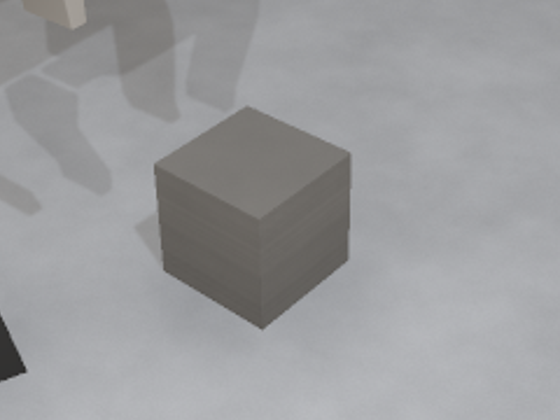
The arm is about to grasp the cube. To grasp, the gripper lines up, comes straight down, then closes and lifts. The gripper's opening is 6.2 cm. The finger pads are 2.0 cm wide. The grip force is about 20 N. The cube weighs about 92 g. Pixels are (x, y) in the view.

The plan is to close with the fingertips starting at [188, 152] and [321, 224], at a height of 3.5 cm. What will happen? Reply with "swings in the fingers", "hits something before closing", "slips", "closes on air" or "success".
success
